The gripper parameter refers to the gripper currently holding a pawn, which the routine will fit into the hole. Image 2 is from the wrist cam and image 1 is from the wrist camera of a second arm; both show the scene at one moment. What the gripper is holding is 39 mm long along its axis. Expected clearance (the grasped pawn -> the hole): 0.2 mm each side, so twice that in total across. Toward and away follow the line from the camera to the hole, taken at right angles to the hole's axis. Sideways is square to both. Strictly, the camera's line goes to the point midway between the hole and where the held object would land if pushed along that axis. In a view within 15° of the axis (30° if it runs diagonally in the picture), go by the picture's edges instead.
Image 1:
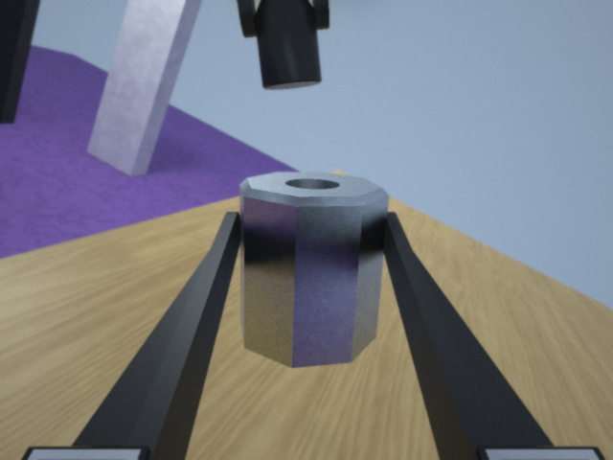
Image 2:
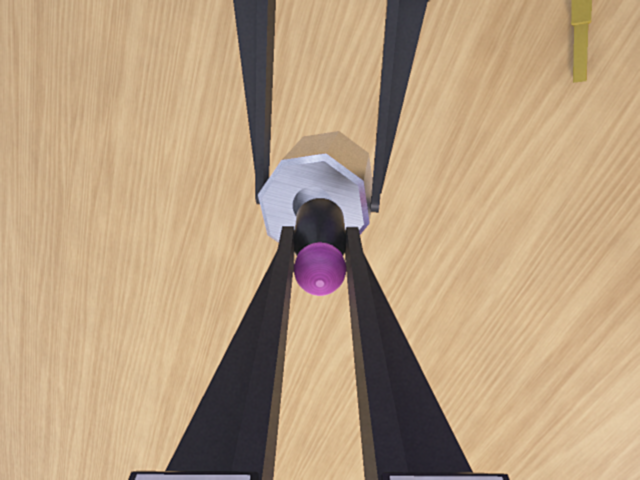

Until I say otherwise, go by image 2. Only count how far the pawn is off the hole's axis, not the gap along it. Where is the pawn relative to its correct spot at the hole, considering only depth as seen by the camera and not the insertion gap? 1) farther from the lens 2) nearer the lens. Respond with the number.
2
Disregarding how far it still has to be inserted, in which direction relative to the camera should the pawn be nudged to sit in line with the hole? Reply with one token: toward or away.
away
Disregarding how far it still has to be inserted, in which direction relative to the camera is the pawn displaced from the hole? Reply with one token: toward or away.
toward
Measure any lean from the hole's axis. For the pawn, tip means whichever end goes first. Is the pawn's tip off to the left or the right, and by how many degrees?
The left, 9°
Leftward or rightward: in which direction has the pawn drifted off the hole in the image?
Rightward
